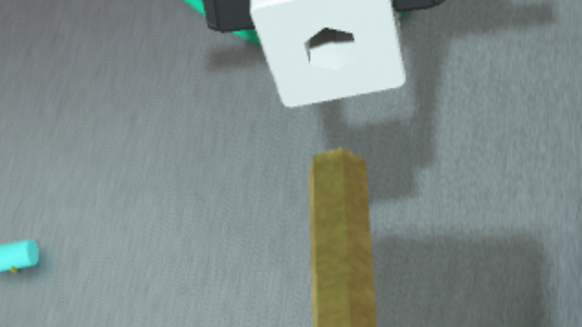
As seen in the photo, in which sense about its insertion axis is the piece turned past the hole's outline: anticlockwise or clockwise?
clockwise
